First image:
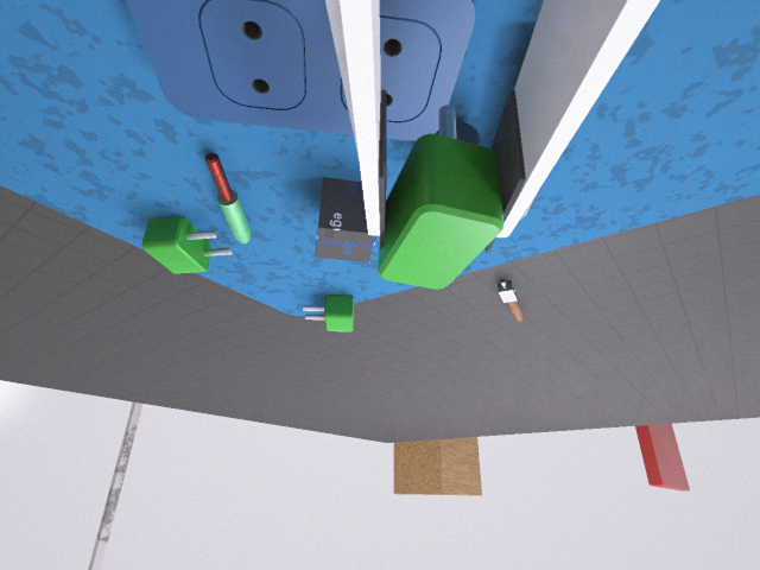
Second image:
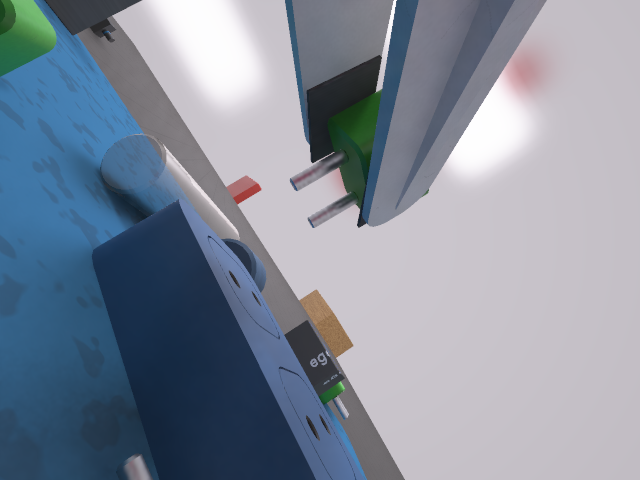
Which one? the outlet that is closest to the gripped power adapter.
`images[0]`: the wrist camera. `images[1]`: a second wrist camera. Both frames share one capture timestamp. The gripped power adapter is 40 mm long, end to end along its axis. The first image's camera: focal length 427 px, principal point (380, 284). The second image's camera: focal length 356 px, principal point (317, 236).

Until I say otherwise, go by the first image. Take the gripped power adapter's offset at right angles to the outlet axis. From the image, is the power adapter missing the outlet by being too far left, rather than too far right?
No
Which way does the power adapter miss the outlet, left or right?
right
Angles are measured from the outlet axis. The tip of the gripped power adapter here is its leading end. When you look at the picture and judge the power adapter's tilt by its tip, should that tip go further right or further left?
The tip should go further left.
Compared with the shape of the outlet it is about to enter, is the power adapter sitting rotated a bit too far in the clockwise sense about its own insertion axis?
Yes
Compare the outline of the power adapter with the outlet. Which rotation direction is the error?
Clockwise
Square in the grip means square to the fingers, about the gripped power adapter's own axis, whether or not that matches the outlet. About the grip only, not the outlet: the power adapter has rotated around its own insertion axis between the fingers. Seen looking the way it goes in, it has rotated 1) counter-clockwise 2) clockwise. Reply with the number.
2
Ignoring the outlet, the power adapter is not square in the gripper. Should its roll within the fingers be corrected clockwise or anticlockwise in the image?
Anticlockwise
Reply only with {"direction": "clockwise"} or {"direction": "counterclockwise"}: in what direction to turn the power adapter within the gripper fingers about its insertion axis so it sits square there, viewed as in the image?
{"direction": "counterclockwise"}
